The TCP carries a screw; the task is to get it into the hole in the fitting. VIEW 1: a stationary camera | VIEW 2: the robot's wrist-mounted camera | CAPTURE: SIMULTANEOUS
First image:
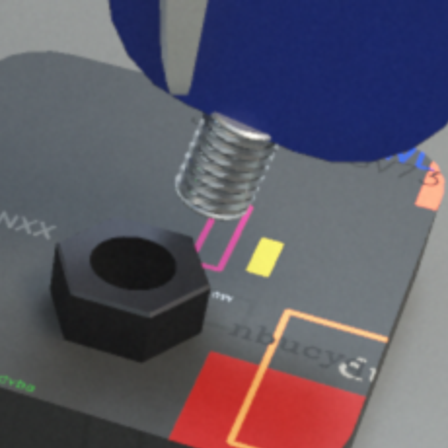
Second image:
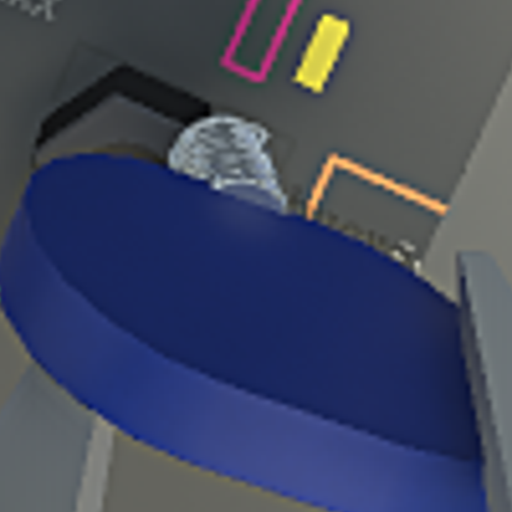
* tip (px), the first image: (210, 197)
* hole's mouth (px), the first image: (133, 262)
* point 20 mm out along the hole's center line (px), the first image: (157, 124)
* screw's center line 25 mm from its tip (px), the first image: (288, 21)
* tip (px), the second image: (217, 164)
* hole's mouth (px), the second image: (124, 195)
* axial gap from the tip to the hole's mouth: 6 mm
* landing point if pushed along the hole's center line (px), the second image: (220, 137)
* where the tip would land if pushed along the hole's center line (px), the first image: (203, 234)

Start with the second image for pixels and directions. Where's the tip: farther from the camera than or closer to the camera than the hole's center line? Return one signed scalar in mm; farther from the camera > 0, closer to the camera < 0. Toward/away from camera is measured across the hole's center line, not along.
-7

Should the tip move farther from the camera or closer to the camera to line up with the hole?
farther

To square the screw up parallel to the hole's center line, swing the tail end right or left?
left

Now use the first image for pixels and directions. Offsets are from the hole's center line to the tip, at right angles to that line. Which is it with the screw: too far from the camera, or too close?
Too far from the camera, 8 mm.

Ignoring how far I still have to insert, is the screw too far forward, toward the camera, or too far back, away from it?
It's too far back.
